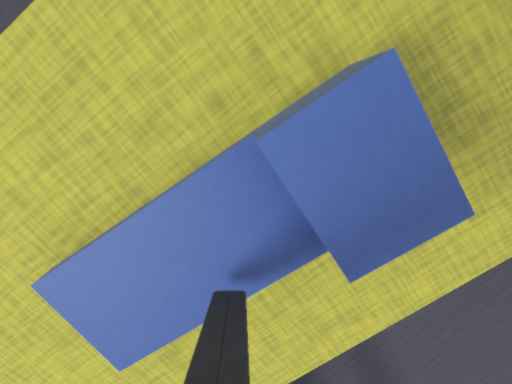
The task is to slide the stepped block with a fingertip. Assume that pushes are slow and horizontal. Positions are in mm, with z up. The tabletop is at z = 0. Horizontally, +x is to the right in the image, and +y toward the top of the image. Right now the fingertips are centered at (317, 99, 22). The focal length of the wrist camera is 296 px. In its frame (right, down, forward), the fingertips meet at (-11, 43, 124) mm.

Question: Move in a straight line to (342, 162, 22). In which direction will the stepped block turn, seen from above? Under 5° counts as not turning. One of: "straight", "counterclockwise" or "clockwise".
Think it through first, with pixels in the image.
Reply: The push goes from (230, 294) to (297, 142).
In the image, it goes mostly up.
The center of mass is at (258, 216). Projected to the push's height, it's at (259, 224).
The push's line passes through the center of mass.
Pushing up, through the center of mass, slides it with almost no turn.
Answer: straight
